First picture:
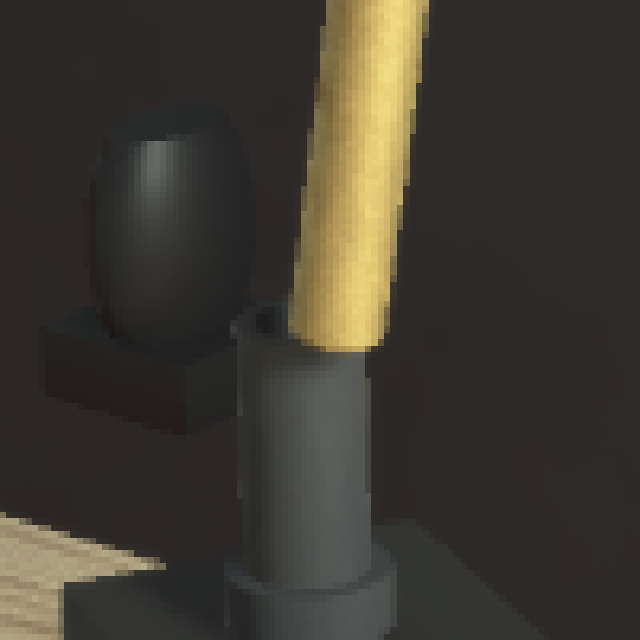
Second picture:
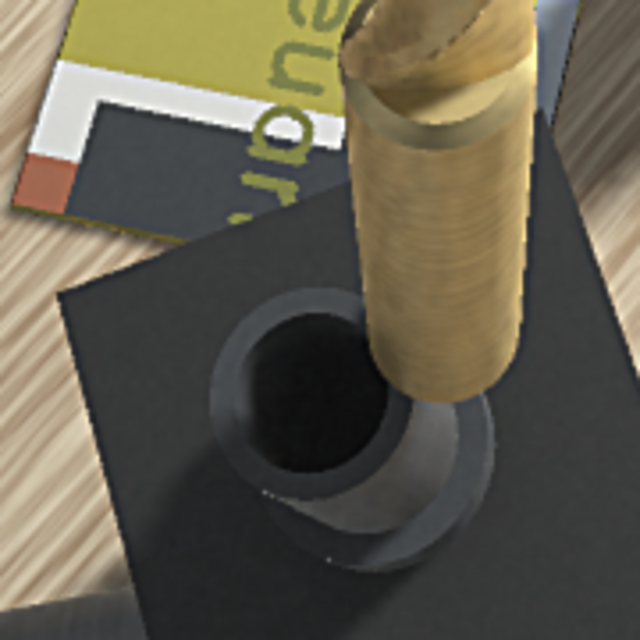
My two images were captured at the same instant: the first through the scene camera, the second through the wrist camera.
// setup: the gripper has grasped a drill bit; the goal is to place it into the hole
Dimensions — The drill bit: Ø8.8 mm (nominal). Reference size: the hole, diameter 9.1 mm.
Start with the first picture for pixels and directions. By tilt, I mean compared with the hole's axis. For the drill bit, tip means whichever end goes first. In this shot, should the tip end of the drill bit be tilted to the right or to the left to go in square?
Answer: It should be tilted to the right.

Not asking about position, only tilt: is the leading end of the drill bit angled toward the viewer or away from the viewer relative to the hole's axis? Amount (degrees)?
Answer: 5° away

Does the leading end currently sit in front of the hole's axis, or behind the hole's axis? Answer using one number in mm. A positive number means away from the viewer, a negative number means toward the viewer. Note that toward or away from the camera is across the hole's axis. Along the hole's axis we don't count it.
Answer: -7.7

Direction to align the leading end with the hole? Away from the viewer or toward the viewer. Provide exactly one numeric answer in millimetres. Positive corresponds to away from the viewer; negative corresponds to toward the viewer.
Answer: 7.7
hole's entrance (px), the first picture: (299, 320)
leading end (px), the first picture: (336, 336)
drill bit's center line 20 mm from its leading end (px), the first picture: (361, 136)
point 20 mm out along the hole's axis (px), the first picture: (292, 114)
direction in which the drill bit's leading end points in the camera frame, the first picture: [-0.15, 0.88, 0.45]
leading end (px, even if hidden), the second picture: (444, 331)
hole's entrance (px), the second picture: (312, 392)
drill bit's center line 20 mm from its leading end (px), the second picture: (441, 218)
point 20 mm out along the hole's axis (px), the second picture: (250, 341)
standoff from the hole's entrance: 1.2 mm
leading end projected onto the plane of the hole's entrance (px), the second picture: (446, 334)
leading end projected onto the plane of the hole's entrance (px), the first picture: (336, 349)
